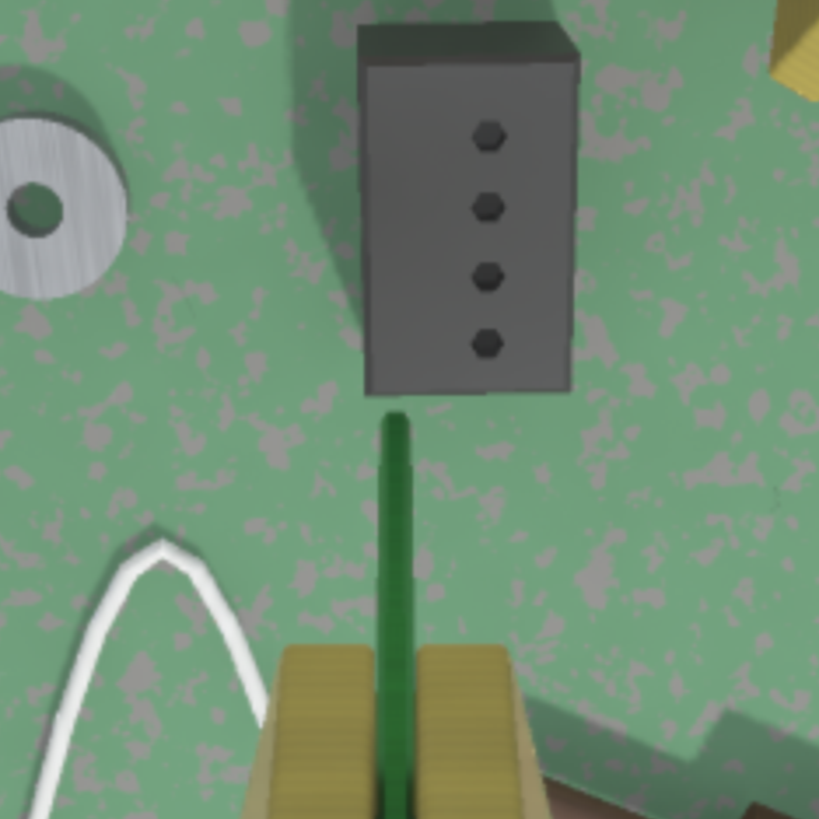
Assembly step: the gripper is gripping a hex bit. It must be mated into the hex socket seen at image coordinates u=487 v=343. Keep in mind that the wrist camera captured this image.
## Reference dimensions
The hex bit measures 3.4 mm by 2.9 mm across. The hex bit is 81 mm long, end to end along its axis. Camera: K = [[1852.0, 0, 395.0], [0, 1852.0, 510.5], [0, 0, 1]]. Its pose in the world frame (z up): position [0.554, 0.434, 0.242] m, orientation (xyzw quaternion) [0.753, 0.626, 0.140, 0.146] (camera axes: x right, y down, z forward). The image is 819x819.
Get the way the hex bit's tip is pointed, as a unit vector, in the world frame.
[-0.13, 0.05, -0.99]
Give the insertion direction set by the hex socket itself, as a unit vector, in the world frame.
[0.00, 0.00, -1.00]
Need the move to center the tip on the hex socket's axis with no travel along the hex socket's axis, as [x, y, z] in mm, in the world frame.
[3.7, 11.7, 0.0]
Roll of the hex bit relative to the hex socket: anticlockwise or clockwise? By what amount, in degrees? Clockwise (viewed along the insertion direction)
Unclear from this view: somewhere between 23 degrees clockwise and 9 degrees anticlockwise. A closer look or another angle would help.
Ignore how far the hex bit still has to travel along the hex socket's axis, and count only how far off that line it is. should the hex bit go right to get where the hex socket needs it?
yes
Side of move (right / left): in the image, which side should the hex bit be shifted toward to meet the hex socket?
Right
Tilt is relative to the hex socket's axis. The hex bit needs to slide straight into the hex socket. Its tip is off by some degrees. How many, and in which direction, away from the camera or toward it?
7 degrees, toward the camera.
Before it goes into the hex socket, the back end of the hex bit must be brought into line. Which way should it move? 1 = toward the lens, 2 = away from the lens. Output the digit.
1
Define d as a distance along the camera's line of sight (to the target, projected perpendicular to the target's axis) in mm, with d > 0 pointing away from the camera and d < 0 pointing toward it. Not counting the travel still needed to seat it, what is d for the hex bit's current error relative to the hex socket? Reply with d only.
-3.5
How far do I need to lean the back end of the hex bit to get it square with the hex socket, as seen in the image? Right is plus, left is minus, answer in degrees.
3°
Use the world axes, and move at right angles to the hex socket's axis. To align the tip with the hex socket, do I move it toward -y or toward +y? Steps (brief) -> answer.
Move to the right ≈ 11.8 mm, along [0.02, 1.00, 0.00]
Move away from the viewer ≈ 3.5 mm, along [1.00, -0.02, 0.00]
y: 11.8 × 1.0 + 3.5 × -0.02 = 11.7 mm
=> +y
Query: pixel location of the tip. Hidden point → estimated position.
(395, 422)
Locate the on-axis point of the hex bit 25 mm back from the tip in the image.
(395, 547)
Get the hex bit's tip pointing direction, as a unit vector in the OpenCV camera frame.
[0.00, -0.52, 0.86]
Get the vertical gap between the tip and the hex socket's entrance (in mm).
31.3 mm
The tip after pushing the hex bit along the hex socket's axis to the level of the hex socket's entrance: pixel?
(388, 332)
